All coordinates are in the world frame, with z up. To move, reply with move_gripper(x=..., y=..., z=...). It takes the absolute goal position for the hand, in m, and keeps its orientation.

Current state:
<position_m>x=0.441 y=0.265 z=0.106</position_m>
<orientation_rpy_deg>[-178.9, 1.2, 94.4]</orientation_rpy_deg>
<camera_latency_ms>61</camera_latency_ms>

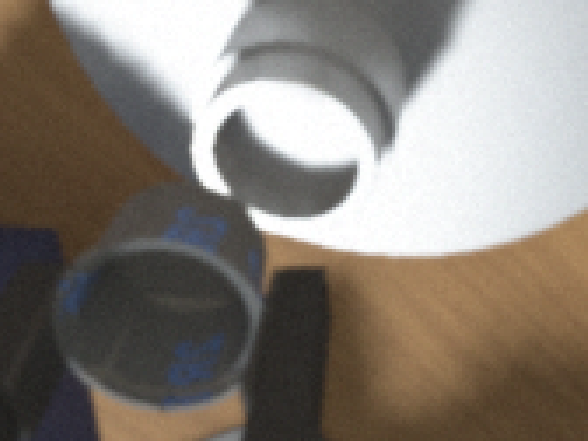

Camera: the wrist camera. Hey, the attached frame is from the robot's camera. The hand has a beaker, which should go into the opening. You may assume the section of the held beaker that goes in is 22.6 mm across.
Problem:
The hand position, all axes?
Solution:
x=0.441 y=0.265 z=0.106

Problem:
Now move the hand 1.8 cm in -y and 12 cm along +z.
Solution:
move_gripper(x=0.441, y=0.247, z=0.226)

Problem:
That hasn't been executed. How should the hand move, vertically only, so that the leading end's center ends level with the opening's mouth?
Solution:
move_gripper(x=0.441, y=0.265, z=0.081)
